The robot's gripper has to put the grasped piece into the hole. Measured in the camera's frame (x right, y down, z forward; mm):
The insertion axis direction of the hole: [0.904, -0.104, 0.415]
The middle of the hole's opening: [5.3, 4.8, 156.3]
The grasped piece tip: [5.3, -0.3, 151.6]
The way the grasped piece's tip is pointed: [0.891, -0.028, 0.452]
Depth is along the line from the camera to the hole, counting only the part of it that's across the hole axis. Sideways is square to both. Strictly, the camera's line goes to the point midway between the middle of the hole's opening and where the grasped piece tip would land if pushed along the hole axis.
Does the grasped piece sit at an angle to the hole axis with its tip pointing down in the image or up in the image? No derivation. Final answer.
down

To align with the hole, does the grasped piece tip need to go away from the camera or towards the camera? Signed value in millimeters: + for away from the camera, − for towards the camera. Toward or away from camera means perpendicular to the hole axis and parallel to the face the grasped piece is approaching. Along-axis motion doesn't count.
4.6

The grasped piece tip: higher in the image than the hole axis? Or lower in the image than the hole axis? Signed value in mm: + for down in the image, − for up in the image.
-5.0

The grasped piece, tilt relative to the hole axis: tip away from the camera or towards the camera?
away
